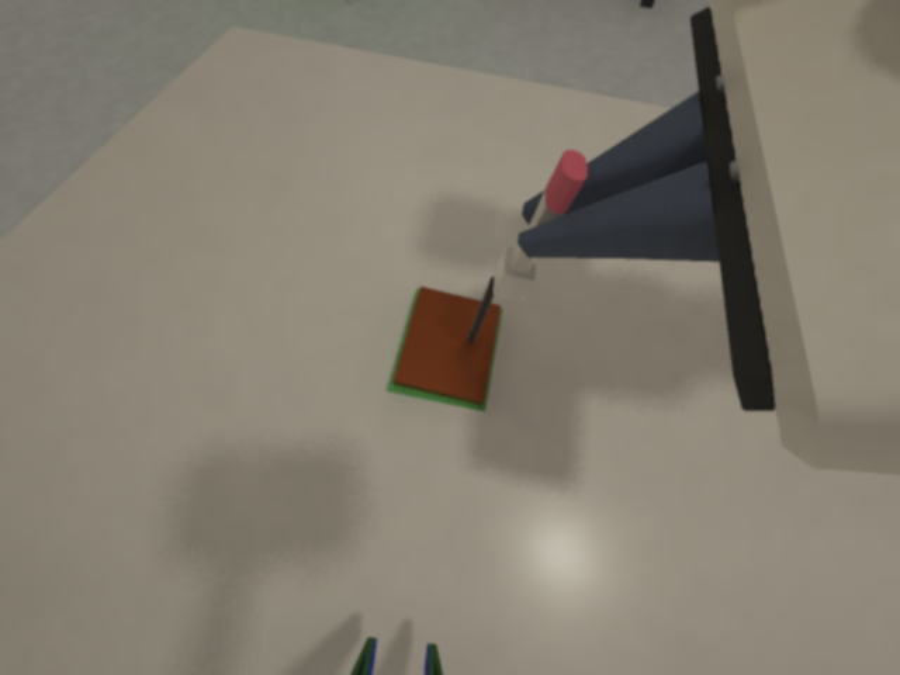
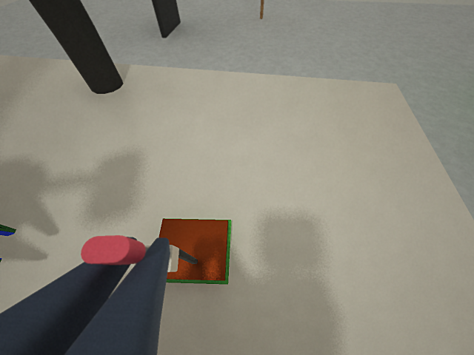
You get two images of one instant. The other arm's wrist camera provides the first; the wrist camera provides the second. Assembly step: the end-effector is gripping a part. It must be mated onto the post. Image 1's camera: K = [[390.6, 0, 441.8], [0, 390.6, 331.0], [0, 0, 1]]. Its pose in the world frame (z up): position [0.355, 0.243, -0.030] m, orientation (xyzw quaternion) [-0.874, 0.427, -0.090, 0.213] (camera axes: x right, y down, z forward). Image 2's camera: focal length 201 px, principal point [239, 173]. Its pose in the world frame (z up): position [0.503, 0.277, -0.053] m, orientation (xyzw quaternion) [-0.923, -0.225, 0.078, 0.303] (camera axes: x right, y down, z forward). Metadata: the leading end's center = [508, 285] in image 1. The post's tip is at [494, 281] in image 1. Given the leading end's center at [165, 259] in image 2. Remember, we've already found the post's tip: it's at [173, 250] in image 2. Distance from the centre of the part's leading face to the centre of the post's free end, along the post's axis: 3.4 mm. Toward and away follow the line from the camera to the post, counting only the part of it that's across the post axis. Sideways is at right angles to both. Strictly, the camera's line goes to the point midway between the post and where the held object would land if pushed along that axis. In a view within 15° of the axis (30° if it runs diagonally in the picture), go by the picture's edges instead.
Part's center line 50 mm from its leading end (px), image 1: [553, 202]
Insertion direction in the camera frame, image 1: [-0.10, 0.42, 0.90]
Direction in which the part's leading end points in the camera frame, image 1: [-0.17, 0.46, 0.87]
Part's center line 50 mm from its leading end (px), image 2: [128, 253]
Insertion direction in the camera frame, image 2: [0.01, 0.49, 0.87]
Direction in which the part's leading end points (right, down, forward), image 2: [-0.05, 0.44, 0.90]
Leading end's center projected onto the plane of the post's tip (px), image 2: [167, 260]
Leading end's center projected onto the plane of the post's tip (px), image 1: [506, 289]
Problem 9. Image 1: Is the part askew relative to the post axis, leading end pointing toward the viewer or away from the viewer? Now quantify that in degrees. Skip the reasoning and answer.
Toward, 4 degrees
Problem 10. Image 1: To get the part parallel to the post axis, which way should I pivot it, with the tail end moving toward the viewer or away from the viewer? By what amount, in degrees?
Toward, 4 degrees
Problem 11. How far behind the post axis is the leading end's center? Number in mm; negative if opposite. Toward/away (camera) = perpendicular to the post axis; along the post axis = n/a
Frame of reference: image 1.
-1.4
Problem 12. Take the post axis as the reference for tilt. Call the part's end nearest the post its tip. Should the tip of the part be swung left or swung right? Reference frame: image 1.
It should be swung right.
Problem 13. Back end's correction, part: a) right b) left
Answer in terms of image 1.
b
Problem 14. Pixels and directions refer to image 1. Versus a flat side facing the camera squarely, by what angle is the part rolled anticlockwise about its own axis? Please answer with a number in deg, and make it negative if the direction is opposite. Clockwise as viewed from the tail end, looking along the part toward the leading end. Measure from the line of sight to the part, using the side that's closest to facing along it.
20
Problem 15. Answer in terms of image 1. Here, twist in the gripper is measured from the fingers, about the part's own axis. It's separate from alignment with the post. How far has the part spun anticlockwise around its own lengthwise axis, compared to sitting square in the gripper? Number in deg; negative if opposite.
4
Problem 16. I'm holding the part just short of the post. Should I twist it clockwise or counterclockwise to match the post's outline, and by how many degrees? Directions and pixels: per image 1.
Clockwise, 4 degrees.
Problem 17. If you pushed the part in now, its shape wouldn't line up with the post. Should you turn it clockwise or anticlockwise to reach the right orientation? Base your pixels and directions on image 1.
Turn it clockwise.
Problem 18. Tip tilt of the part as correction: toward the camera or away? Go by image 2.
As correction, the tip should be tilted 5° toward the camera.
